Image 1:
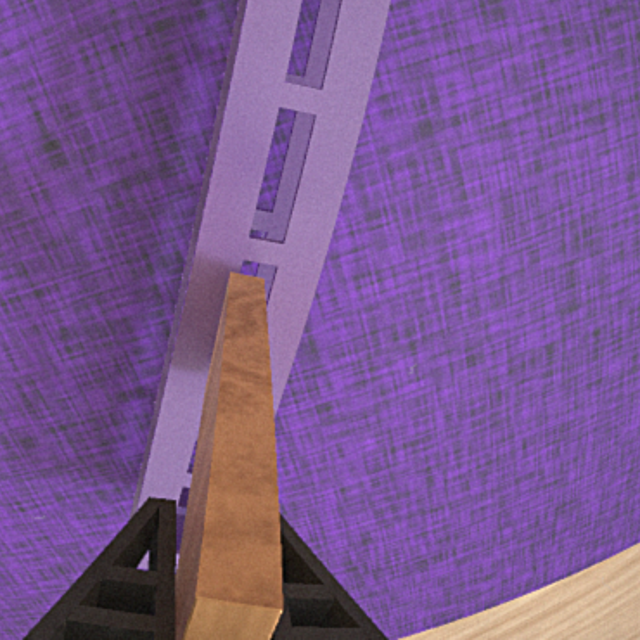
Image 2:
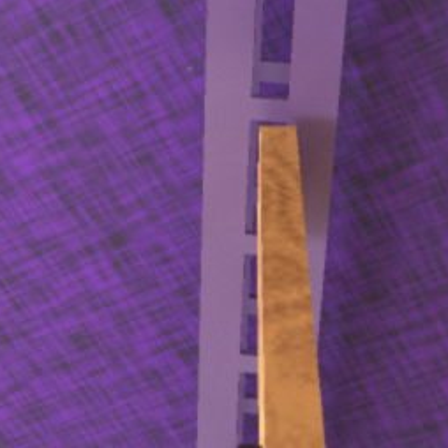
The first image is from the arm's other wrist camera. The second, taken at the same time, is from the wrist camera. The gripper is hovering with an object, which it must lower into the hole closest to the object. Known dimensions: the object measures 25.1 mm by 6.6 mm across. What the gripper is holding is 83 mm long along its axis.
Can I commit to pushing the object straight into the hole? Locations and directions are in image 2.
Not yet. Tilt the object's tail end 7° to the left and 6° nearer to the camera, pivoting on its tip. Shift the object 2.0 mm to the left and 2.1 mm further from the camera. Then guide it straight in.
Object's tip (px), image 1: (234, 334)
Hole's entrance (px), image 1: (245, 319)
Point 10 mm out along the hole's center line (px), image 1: (249, 345)
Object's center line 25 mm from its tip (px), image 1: (230, 393)
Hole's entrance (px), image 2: (265, 180)
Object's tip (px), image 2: (275, 181)
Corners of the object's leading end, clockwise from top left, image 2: (259, 125), (295, 125), (290, 232), (257, 233)
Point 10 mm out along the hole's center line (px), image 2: (260, 208)
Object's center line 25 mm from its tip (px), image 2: (280, 278)
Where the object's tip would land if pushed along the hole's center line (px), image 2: (277, 172)
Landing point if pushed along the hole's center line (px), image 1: (233, 326)
